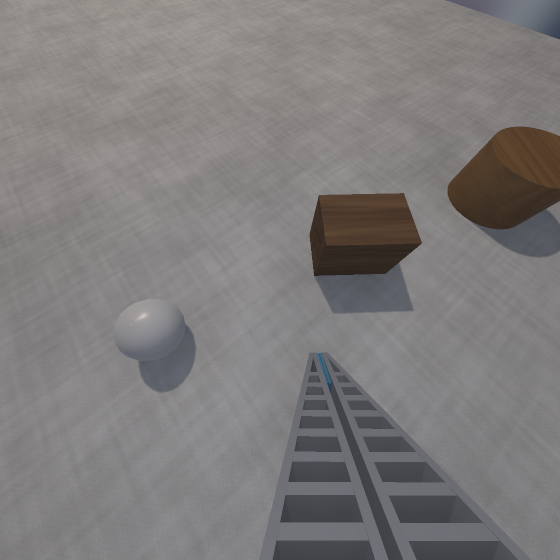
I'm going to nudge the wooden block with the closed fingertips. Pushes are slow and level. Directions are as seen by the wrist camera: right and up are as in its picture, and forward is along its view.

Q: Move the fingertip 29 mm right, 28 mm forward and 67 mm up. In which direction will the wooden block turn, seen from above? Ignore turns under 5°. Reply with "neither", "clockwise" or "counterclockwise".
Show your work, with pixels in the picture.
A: The push goes from [318, 361] to [350, 252].
In the picture, it goes mostly up.
The center of mass is at [355, 237]. Projected to the push's height, it's at [351, 244].
The push's line passes through the center of mass.
Pushing up, through the center of mass, slides it with almost no turn.
Answer: neither
